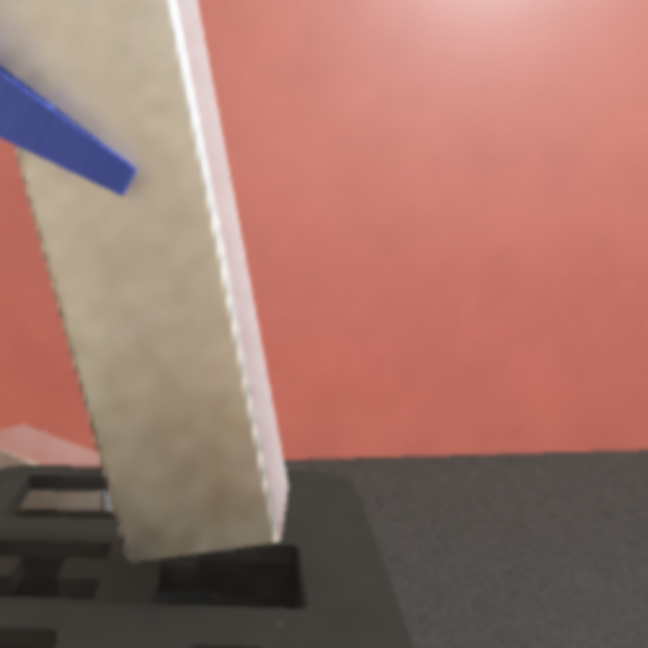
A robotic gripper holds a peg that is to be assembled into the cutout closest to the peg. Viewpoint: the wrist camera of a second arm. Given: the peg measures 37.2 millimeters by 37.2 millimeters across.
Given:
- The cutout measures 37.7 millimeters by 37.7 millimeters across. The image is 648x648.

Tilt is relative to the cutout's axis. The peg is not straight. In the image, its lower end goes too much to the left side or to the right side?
right
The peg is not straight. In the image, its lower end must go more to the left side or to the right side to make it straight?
left
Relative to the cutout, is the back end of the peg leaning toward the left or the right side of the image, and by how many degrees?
Toward the left side, 12.9 degrees
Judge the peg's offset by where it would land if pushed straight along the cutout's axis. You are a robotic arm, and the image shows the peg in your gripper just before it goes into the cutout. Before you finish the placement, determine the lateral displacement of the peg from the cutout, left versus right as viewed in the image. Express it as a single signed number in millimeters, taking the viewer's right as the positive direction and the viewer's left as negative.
-5 mm
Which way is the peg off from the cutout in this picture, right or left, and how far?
Left, 5 mm
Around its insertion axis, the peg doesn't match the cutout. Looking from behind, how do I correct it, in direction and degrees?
Counter-clockwise by 5.6°
